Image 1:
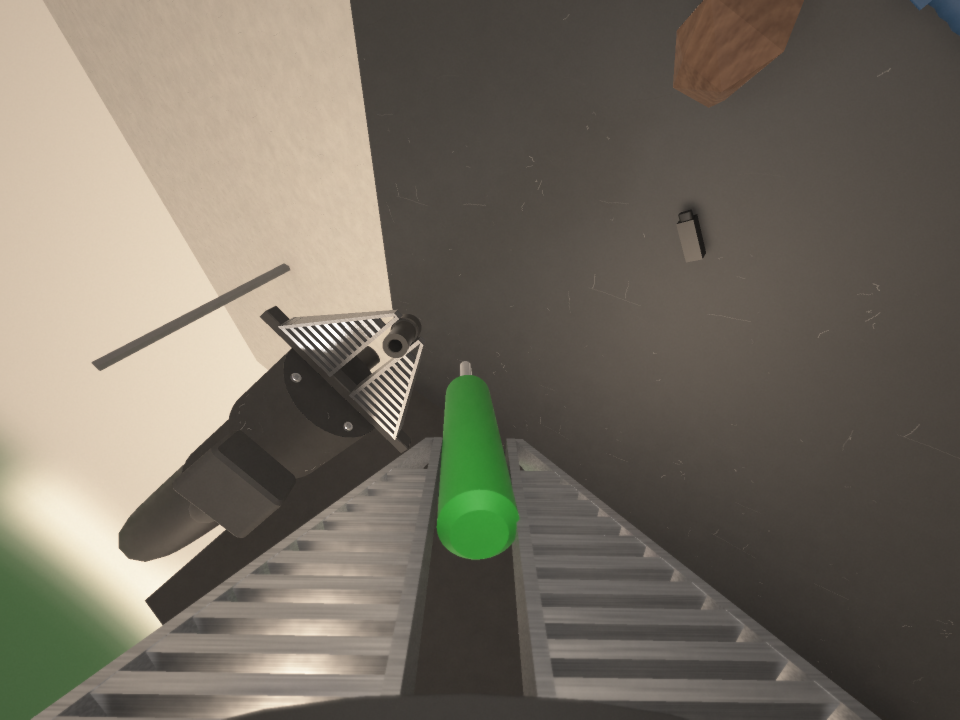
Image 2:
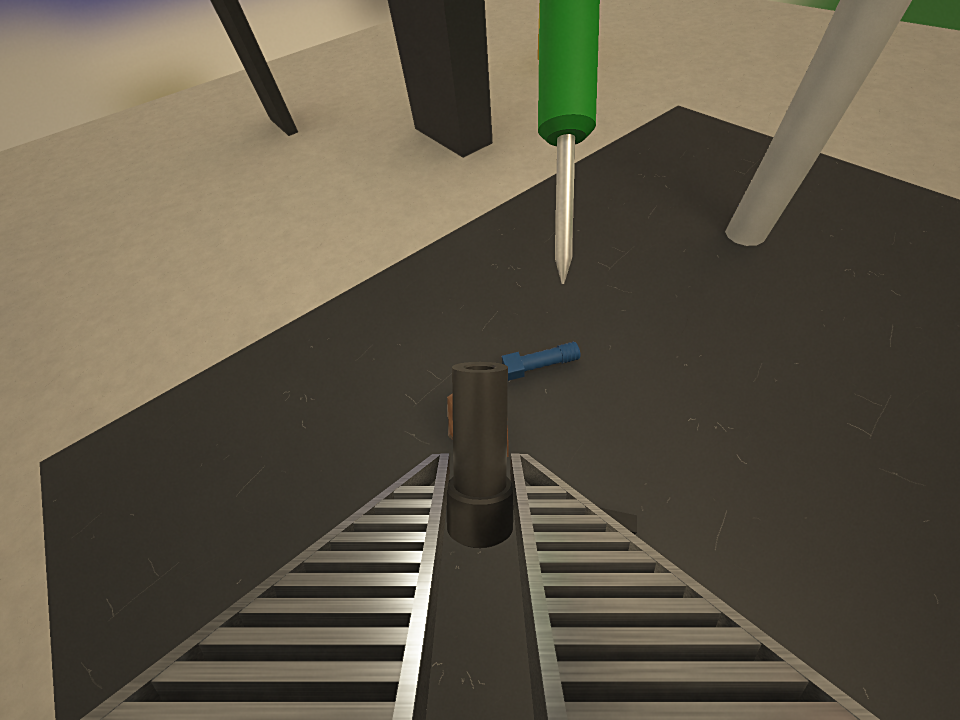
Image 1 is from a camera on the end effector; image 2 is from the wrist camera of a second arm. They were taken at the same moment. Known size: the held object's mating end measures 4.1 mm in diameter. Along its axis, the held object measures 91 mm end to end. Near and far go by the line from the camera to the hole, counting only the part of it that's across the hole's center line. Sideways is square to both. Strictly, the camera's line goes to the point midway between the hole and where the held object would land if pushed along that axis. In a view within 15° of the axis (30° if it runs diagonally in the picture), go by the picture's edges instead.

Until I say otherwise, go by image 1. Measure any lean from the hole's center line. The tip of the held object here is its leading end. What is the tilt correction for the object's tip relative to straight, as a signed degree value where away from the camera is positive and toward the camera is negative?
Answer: -3°
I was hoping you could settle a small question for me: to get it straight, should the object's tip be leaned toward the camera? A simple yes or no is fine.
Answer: Yes
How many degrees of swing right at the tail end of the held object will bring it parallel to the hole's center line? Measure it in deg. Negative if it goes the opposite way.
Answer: -1
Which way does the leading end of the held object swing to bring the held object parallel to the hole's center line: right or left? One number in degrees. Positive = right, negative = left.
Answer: 1
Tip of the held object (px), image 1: [465, 361]
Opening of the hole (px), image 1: [395, 346]
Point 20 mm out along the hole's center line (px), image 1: [384, 361]
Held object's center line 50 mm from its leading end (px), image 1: [469, 418]
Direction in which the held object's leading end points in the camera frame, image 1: [-0.06, -0.28, 0.96]
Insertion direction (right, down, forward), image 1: [-0.02, -0.32, 0.95]
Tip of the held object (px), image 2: [562, 284]
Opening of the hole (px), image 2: [480, 366]
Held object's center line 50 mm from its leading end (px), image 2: [568, 56]
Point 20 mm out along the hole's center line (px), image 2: [480, 258]
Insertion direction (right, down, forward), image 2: [0.00, 0.98, 0.18]
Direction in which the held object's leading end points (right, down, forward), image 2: [0.00, 0.99, 0.12]
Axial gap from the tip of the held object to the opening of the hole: 16.0 mm
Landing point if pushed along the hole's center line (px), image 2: [560, 349]
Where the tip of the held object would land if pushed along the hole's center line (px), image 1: [465, 349]
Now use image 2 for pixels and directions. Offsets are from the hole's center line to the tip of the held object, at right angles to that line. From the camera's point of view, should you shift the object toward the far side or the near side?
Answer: The near side
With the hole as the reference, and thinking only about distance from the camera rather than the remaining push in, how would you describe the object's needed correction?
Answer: Closer to the camera
